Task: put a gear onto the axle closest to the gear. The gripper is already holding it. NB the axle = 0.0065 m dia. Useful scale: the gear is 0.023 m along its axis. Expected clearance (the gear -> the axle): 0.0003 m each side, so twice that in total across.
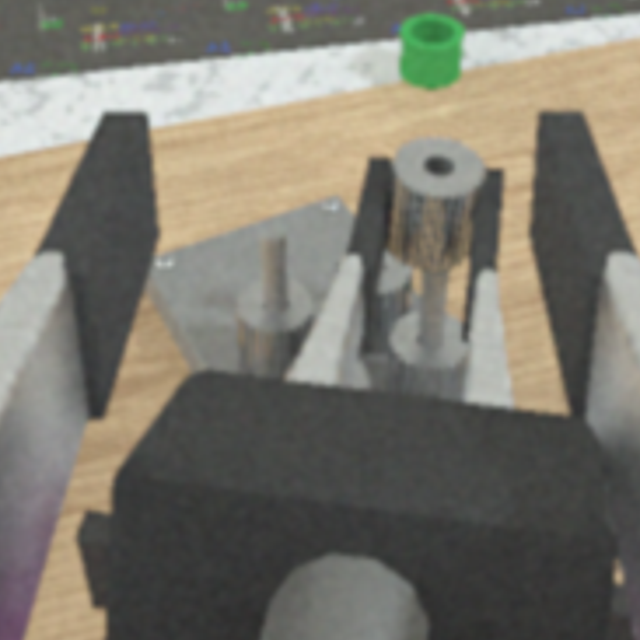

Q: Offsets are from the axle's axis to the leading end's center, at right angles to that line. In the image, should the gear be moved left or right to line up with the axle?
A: Right
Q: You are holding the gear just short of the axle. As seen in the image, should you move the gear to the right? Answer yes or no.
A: Yes
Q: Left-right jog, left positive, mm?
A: -2 mm
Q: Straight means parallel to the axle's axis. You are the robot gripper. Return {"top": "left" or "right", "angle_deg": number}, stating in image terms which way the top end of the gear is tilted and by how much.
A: {"top": "right", "angle_deg": 3}
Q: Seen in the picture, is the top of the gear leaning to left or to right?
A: right
